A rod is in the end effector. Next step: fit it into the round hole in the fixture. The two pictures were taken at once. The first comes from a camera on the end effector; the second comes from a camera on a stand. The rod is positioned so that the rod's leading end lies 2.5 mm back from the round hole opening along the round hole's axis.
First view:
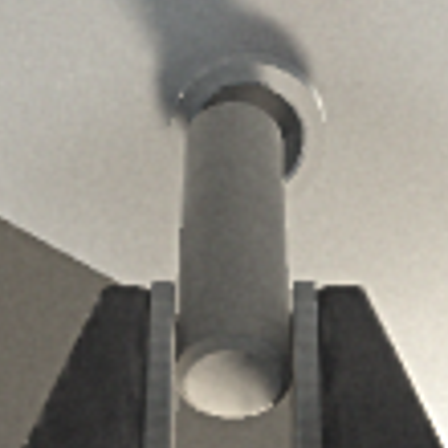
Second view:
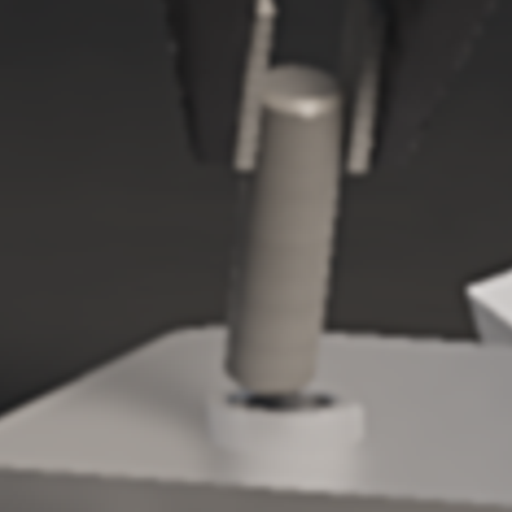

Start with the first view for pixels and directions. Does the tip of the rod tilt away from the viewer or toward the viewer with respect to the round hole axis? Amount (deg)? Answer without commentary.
Toward, 18°

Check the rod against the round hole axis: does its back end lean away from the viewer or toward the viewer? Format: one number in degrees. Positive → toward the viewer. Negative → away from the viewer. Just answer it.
-18

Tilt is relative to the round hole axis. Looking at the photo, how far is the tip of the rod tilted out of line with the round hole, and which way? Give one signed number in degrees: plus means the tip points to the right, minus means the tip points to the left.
-6°

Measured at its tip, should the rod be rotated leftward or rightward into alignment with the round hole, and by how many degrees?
Rightward, 6°

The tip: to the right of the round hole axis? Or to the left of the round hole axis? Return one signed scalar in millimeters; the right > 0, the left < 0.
-1.7

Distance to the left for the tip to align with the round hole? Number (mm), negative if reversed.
-1.7
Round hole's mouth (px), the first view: x=247, y=138
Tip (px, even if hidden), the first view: x=233, y=137
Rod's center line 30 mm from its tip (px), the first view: x=233, y=317
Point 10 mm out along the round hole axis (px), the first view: x=243, y=165
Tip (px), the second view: x=269, y=377
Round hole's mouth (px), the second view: x=283, y=399
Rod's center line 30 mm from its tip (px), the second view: x=292, y=154
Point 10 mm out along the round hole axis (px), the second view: x=282, y=317
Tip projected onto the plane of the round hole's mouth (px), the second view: x=269, y=398
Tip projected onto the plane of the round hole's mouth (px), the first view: x=234, y=130
